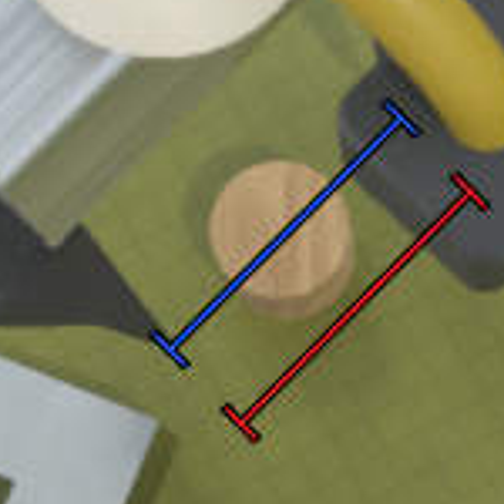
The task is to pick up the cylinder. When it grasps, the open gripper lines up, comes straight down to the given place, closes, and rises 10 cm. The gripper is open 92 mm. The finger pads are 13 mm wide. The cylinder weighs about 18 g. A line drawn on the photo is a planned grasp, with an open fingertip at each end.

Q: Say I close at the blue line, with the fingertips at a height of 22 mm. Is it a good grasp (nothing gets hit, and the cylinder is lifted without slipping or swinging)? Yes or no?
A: Yes
